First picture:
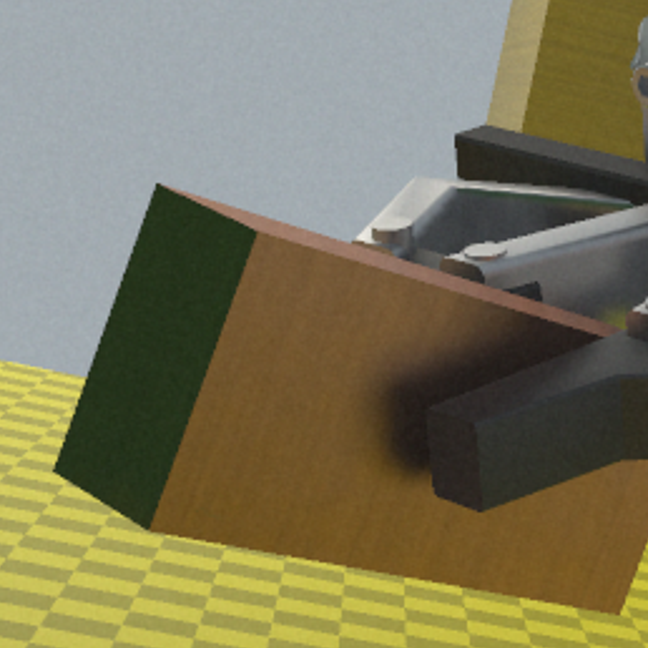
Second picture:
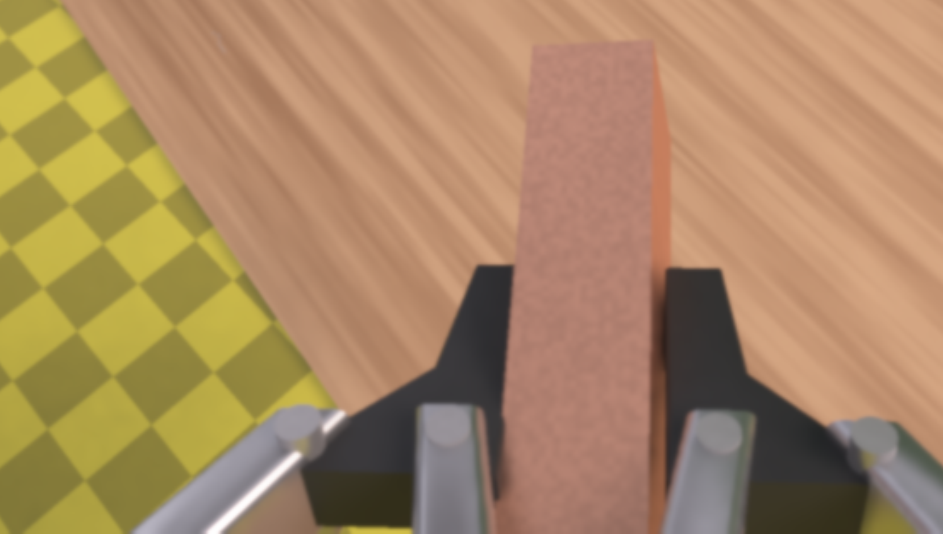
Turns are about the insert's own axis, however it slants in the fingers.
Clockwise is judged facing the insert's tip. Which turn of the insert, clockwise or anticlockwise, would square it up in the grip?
Anticlockwise
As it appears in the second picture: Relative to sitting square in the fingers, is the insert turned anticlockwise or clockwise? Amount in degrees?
Anticlockwise, 6 degrees
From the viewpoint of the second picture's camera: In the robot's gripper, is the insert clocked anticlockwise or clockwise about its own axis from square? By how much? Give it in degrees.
Anticlockwise, 6 degrees
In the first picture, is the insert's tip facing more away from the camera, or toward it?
Toward
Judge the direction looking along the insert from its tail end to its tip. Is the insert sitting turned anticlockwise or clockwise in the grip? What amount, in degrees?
Anticlockwise, 6 degrees
